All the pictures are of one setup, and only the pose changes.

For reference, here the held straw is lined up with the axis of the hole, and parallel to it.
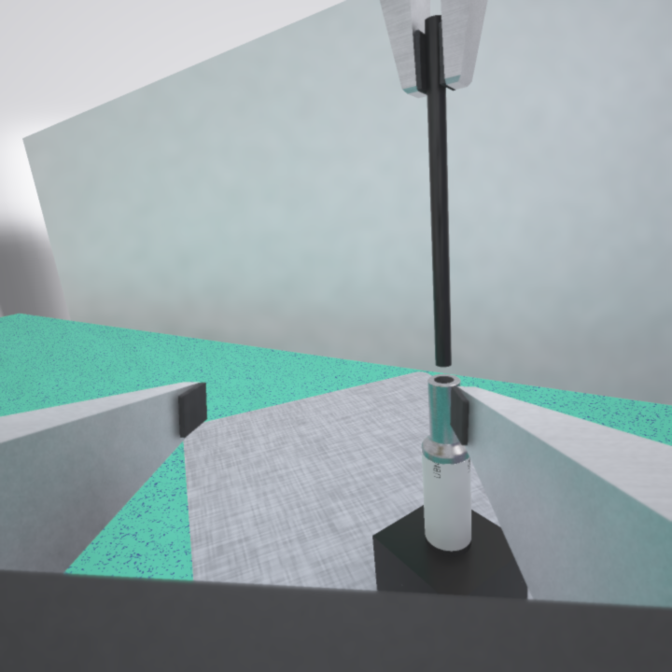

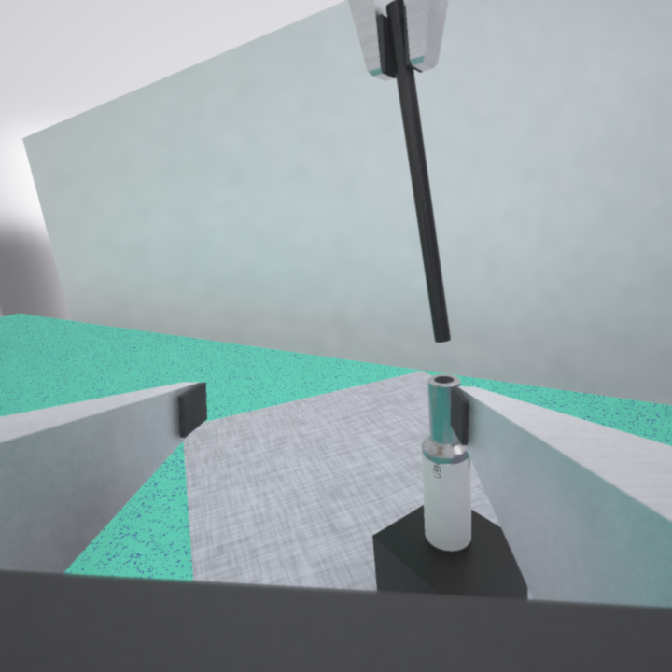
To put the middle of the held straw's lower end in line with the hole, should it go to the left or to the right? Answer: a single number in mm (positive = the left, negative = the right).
0
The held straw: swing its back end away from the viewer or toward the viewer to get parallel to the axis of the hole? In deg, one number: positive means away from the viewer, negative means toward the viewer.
-2

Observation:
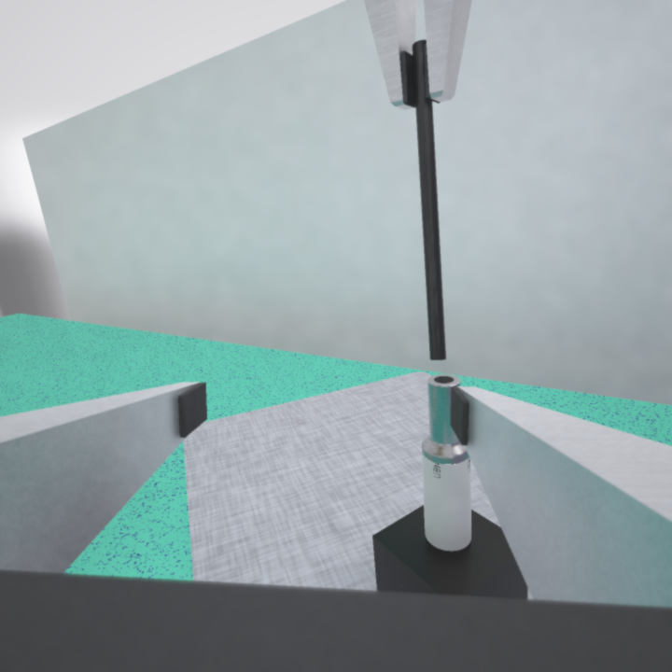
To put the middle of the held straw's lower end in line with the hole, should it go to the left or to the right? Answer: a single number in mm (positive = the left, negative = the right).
-2
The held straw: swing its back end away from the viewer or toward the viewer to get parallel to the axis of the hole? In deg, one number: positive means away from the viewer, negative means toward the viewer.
-10
